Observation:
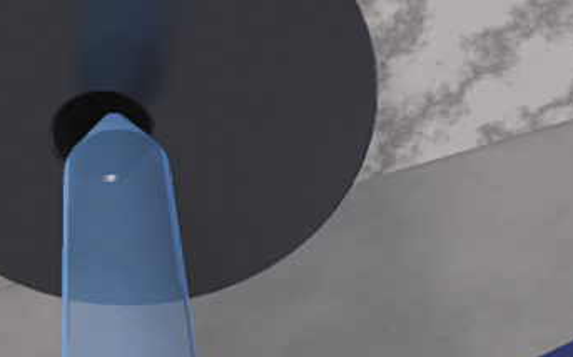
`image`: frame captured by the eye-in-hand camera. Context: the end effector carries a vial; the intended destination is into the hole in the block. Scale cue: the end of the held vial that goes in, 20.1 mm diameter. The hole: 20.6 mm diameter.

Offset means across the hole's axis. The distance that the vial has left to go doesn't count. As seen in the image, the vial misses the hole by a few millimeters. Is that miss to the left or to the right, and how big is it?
To the right, 2.2 mm
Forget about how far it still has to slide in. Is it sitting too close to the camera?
Yes
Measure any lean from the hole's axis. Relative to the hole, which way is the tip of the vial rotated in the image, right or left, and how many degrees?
Left, 3.2 degrees
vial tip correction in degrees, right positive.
3.2
